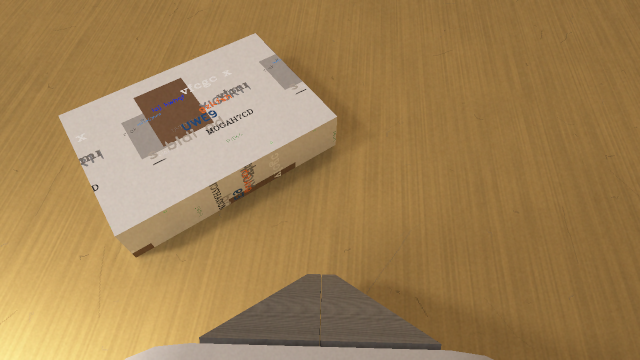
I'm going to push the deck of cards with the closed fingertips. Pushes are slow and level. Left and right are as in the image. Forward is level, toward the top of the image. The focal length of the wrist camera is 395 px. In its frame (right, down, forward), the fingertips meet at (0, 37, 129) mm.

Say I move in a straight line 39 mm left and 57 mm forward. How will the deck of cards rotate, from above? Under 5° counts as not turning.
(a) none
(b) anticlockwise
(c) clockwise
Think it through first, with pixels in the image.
The push goes from (321, 294) to (224, 153).
In the image, it goes mostly up.
The center of mass is at (203, 130). Projected to the push's height, it's at (200, 124).
The push's line passes through the center of mass.
Pushing up, through the center of mass, slides it with almost no turn.
Answer: a

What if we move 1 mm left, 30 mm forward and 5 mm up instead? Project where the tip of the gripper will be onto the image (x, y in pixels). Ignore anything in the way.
(319, 206)

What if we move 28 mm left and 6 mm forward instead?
(237, 276)
